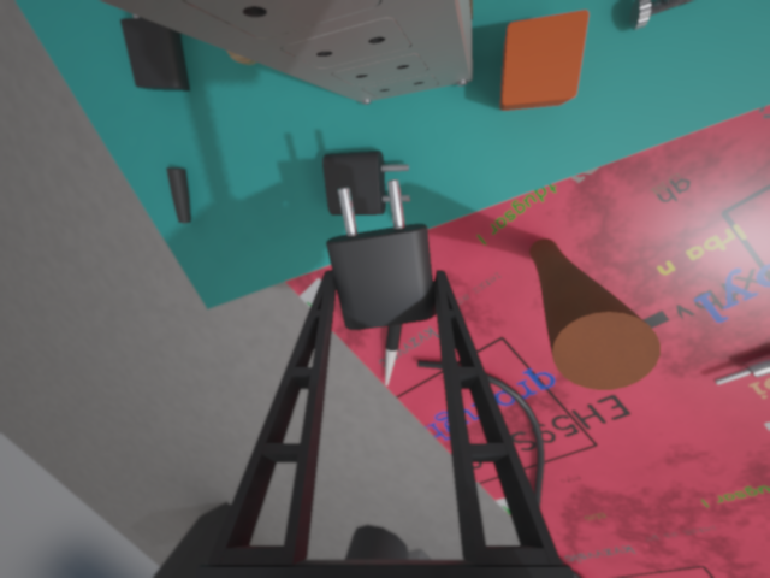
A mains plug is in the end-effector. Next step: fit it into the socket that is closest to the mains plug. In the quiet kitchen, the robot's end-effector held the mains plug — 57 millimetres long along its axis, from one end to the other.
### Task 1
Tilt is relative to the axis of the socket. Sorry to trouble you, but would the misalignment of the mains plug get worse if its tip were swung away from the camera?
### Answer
Yes
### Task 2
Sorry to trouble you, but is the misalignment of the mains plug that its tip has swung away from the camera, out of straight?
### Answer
Yes
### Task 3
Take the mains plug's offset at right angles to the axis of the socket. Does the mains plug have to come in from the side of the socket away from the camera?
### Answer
No
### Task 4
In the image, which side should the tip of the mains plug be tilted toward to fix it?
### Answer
Right
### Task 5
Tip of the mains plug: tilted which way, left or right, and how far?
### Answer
1.9° to the left
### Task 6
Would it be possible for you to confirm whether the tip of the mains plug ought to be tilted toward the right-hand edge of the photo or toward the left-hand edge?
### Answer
It ought to be tilted toward the right-hand edge.
